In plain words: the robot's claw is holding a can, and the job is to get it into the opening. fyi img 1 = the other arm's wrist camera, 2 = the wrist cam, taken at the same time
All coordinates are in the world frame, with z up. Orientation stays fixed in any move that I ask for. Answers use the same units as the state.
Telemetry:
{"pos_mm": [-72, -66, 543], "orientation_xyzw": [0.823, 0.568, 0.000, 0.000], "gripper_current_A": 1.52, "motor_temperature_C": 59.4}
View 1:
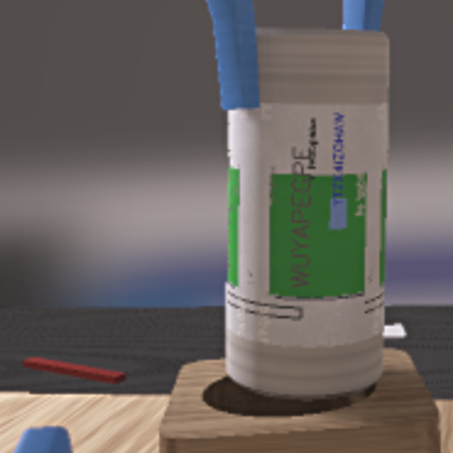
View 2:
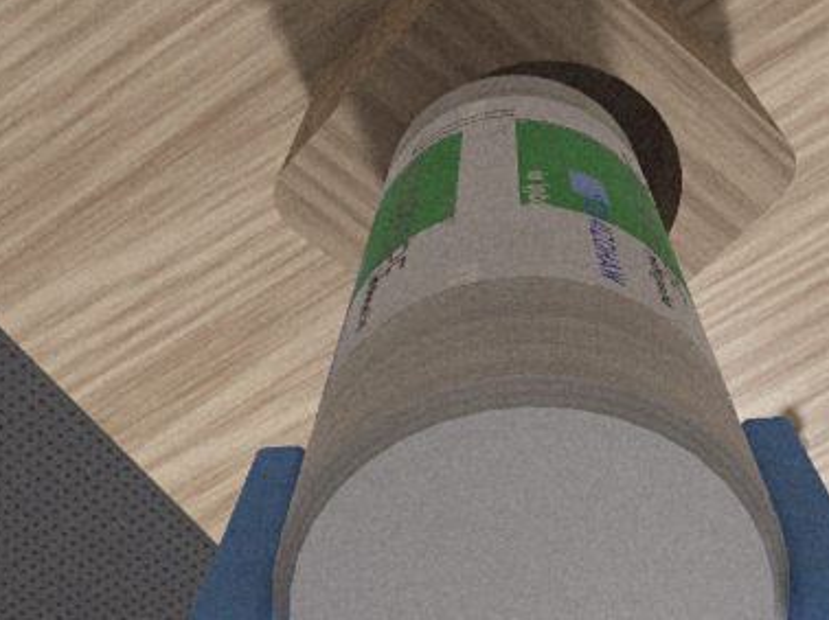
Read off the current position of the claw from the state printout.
[-72, -66, 543]
